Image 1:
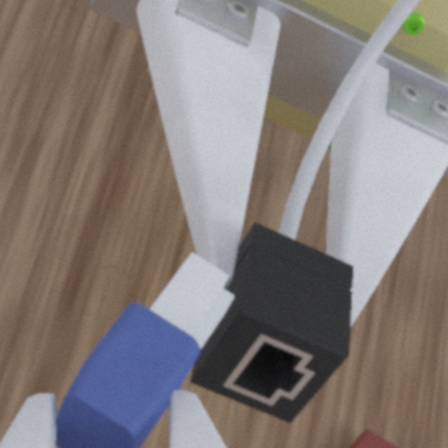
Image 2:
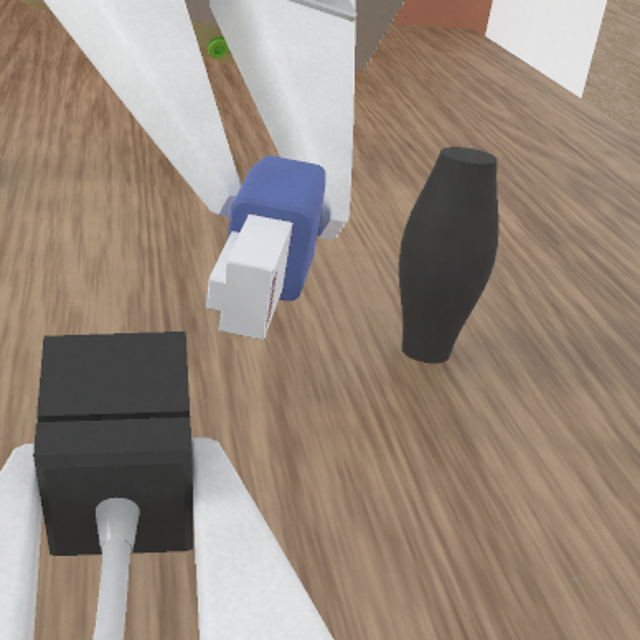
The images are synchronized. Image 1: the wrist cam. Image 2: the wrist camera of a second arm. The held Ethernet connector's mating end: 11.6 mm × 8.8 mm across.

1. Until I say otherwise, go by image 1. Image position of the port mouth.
(267, 371)

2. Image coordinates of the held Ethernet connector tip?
(200, 285)

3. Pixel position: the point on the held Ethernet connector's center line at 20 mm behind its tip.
(137, 371)

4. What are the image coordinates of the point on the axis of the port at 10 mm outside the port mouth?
(261, 415)

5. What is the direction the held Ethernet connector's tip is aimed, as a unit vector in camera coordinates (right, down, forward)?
[0.46, -0.67, 0.58]

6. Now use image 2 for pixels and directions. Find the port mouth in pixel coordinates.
(118, 384)

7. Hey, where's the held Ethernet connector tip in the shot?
(245, 301)

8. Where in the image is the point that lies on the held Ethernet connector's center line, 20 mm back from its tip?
(272, 237)

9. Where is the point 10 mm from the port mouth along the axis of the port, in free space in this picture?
(119, 338)

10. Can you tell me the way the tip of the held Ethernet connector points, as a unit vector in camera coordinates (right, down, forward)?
[-0.25, 0.56, -0.79]

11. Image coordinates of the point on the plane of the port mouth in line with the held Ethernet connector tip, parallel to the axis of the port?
(246, 310)

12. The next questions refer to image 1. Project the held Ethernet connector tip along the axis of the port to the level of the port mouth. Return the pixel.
(201, 277)

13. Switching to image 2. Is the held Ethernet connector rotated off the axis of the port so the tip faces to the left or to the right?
Left

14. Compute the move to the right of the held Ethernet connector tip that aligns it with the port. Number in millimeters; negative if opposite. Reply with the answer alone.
-18.6

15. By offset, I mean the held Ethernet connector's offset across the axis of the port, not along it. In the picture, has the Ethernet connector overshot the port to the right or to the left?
It has overshot to the right.

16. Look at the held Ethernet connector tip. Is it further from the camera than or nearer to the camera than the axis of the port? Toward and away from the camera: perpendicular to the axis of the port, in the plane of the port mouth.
Nearer

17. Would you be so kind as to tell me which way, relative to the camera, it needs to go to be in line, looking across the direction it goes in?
Away from the camera

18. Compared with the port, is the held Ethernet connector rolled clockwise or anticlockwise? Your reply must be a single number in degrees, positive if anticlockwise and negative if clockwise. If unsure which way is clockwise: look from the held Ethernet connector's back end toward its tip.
+4

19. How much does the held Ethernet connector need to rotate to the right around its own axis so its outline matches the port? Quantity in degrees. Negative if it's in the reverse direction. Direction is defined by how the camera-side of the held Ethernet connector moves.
-4

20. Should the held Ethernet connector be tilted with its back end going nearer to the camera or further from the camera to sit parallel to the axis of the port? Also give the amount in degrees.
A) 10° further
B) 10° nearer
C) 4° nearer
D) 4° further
B

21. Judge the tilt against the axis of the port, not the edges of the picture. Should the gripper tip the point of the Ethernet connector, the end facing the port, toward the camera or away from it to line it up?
Away from it
